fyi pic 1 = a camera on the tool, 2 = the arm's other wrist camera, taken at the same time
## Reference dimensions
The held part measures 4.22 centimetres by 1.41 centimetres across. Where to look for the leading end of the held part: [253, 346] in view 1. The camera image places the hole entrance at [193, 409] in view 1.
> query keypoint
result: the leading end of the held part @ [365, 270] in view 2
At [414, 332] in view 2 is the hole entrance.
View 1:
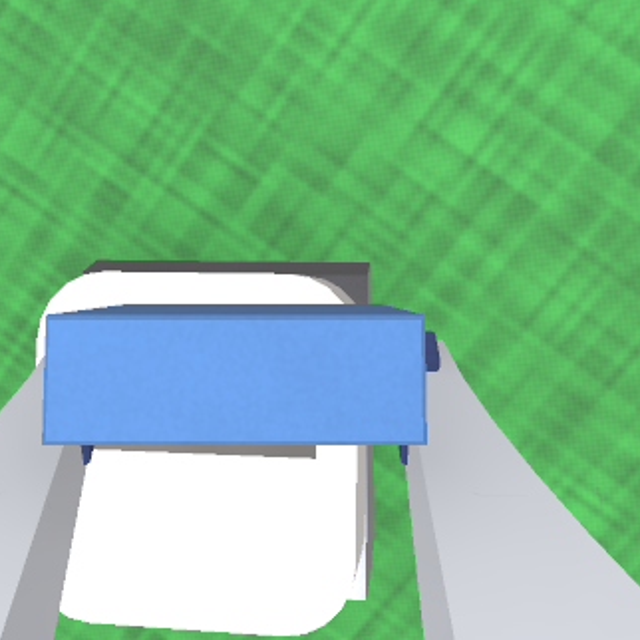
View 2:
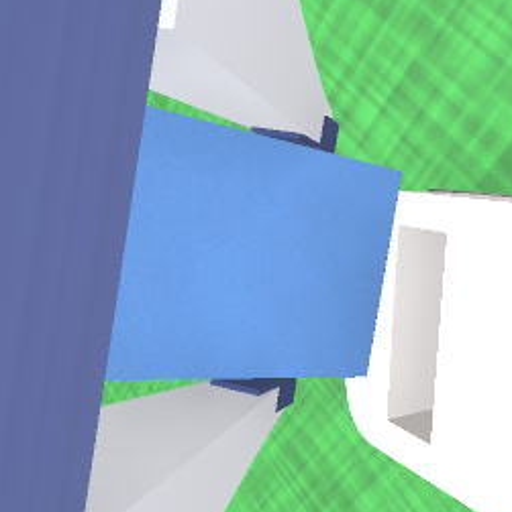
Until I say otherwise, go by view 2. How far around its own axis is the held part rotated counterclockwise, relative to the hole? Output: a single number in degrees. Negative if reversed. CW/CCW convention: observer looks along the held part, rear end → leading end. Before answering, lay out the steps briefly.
Across its leading end, its midline runs from [349, 365] to [381, 173]
Matched to the hole, that would run from [348, 365] to [382, 173]
So it's rolled about 1° counterclockwise
So: 1

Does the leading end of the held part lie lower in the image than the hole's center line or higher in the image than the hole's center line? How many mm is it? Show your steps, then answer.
Leading end at [365, 270], hole at [414, 332]
Gap along the axis ≈ 5.0 mm
Pushed straight in, it lands at [384, 269]
Its miss has a component of 66.3 px up in the image
Scale that way ≈ 4.77 px/mm
Offset = 66.3 / 4.77 = 13.9 mm
So: 13.9 mm higher

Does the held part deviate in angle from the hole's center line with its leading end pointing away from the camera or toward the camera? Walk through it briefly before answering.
Leading end at [365, 270]
30 mm back along its center line: [233, 253]
If it were straight, that would be at [230, 277]
The difference has a component of 3.1 px toward the camera
At about 2.32 px/mm, that's 3.1 / 2.32 = 1.3 mm
Its rear end leans asin(1.3 / 30) = 2° that way, so its leading end points away from the camera
So: Away

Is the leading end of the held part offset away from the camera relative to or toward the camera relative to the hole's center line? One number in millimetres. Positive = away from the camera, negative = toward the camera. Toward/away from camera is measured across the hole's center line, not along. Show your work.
View 2: leading end at [365, 270], hole at [414, 332]
View 1: leading end at [253, 346], hole at [193, 409]
Let g be the gap along the axis, d the offset away from view 2's camera, and s the offset downward in view 2
s ≈ -13.9 mm
In view 2 it looks 8.3 mm out along the axis: 0.77 g + 0.63 d + 0.04 s = 8.3
In view 1 it looks -5.0 mm across the axis (down is positive): -0.98 d - 0.21 s = -5.0
Solving: g = 4.9 mm, d = 8.1 mm
So: 8.1

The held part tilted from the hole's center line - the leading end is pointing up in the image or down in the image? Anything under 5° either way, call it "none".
Down

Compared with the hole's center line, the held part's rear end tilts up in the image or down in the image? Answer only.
Up
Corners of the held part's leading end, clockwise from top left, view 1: [131, 306], [376, 306], [377, 386], [130, 386]
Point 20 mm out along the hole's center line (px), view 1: [161, 425]
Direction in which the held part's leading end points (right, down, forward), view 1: [0.00, 0.12, 0.99]
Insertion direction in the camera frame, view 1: [0.15, 0.13, 0.98]
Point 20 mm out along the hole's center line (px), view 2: [331, 344]
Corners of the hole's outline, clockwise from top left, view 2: [398, 224], [447, 232], [430, 445], [386, 419]
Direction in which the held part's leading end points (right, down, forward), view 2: [0.77, 0.10, 0.63]
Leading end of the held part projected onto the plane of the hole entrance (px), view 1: [259, 344]
